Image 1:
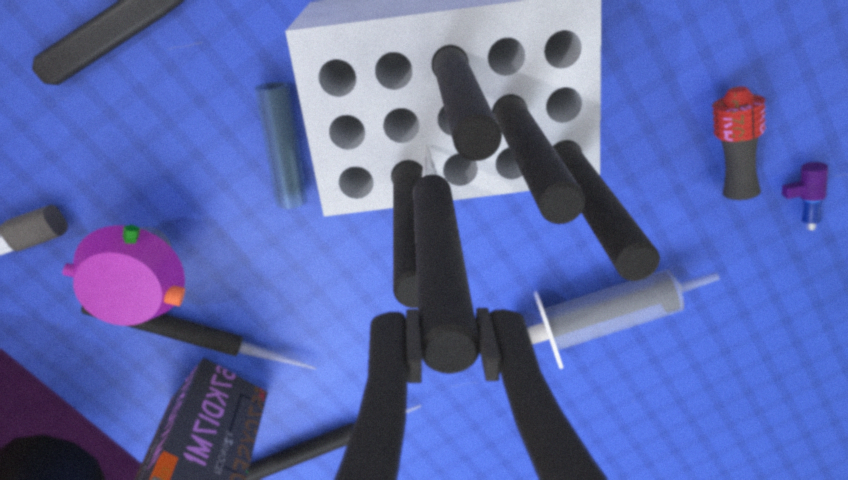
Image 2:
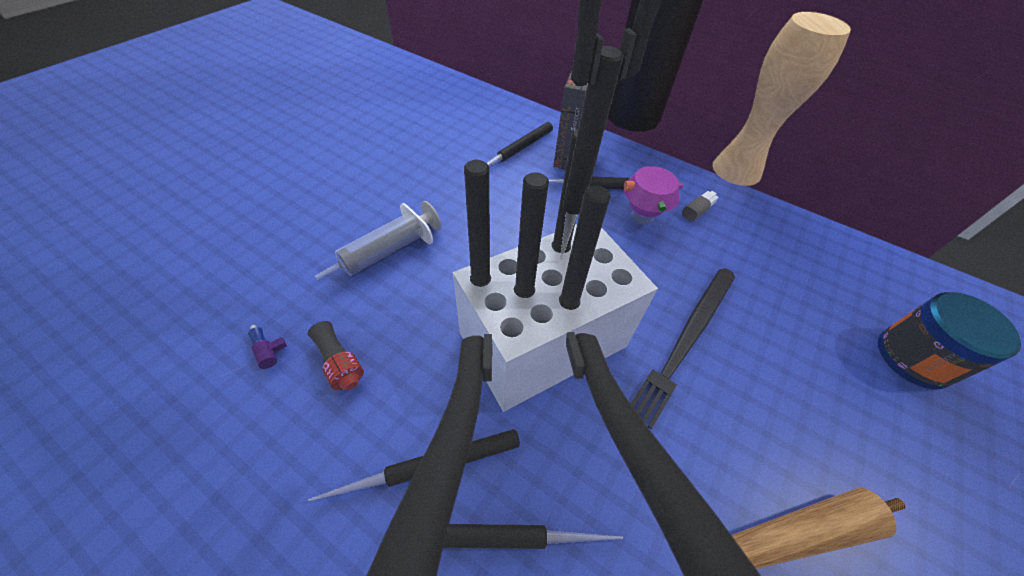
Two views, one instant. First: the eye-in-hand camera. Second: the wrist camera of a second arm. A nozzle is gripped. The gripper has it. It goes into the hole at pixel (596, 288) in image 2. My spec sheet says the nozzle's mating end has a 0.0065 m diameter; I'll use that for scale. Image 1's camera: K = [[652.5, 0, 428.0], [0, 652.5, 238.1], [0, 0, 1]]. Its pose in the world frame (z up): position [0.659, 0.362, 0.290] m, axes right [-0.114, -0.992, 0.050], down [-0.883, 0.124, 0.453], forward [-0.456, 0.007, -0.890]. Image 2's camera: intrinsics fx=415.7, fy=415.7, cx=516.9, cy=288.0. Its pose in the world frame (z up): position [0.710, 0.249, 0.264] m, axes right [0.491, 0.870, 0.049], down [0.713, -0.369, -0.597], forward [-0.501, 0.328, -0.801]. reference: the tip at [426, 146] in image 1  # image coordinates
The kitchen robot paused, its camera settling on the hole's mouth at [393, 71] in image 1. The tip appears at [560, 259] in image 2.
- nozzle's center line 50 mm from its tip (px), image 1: [433, 202]
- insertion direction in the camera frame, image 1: [-0.05, -0.45, 0.89]
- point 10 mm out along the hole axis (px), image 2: [600, 277]
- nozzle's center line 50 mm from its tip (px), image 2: [575, 196]
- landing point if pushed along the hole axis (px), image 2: [560, 262]
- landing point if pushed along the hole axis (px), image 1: [426, 144]
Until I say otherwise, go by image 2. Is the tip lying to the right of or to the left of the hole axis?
left
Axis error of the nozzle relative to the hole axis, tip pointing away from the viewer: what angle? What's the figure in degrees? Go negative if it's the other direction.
0
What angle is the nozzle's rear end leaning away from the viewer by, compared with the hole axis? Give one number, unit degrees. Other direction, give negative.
0
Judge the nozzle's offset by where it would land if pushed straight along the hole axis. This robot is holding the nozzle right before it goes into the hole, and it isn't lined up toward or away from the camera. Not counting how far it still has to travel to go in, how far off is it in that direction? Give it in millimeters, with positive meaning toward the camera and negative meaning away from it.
-12.9 mm
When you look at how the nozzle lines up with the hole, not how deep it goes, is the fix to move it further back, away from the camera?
No
